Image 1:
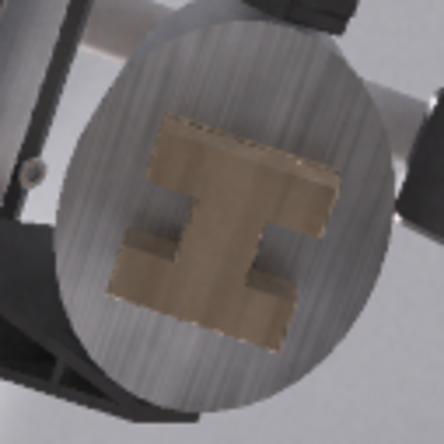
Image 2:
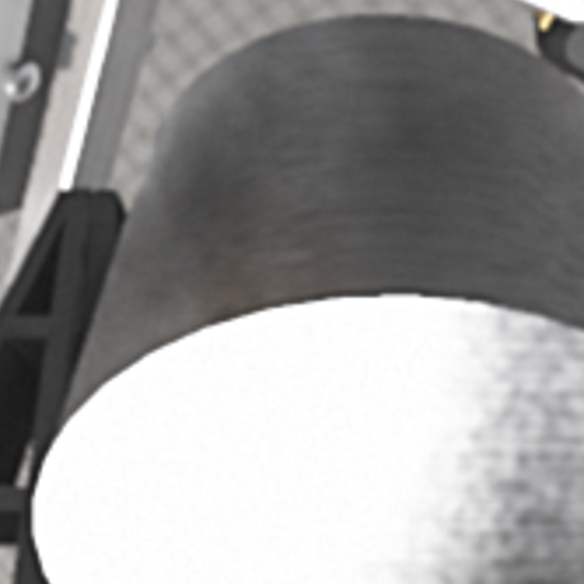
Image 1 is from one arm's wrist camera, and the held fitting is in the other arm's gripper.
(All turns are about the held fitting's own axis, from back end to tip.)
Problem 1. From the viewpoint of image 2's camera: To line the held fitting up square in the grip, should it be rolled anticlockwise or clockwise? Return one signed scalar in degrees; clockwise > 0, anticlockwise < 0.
-1
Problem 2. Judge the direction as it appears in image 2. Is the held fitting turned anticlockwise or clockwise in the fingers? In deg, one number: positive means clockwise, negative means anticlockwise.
1
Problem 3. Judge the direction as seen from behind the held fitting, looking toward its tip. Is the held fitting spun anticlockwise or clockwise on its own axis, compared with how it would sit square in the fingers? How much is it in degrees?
1° clockwise
